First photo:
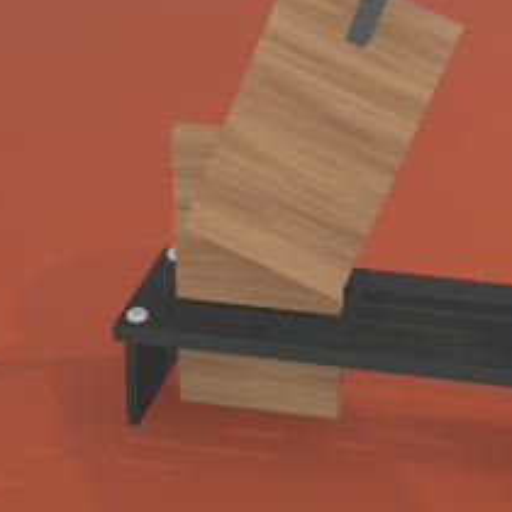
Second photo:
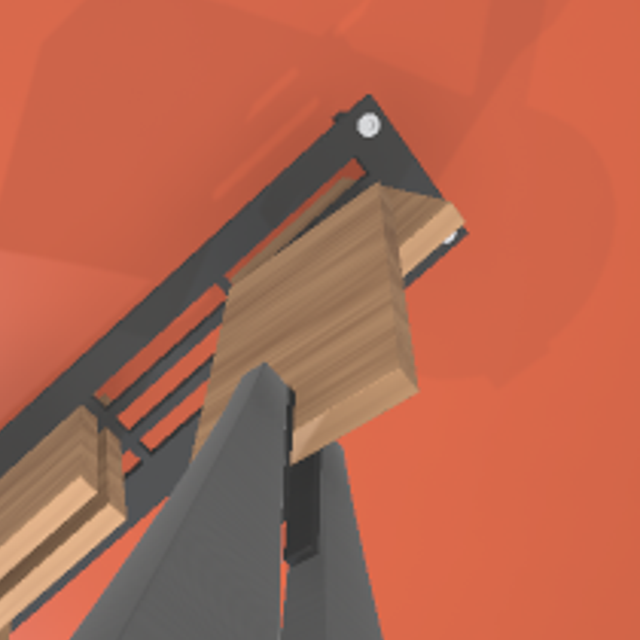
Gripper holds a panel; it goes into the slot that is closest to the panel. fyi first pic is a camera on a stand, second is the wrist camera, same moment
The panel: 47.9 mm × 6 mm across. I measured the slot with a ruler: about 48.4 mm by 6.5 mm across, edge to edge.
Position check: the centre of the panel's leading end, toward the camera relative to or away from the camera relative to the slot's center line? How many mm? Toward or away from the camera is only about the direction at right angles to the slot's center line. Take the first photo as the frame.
0.8 mm away

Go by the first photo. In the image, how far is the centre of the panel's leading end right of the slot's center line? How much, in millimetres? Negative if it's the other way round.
3.4

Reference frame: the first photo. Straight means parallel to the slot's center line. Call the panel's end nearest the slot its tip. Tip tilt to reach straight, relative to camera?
3° toward the camera.

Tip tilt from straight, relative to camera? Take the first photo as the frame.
3° away from the camera.

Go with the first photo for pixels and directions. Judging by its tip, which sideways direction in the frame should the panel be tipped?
Right

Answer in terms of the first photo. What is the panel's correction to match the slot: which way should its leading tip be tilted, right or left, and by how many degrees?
Right, 21 degrees

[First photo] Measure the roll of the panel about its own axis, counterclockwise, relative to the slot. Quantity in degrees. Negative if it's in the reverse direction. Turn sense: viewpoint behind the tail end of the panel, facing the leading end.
-1
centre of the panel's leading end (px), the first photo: [262, 260]
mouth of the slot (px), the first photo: [250, 317]
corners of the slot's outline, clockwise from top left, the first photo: [172, 302], [336, 321], [331, 332], [165, 313]
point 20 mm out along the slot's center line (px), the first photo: [249, 254]
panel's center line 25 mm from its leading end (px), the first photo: [294, 186]
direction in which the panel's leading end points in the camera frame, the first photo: [-0.38, 0.84, 0.39]
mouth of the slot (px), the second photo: [296, 225]
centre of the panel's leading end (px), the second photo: [307, 245]
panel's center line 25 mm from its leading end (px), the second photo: [304, 289]
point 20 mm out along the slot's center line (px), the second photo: [314, 233]
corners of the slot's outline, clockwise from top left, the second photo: [224, 275], [356, 155], [370, 174], [239, 292]
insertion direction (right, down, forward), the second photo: [-0.17, -0.37, 0.92]
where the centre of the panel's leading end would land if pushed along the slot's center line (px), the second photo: [292, 237]
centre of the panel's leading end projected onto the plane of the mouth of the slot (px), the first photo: [262, 315]
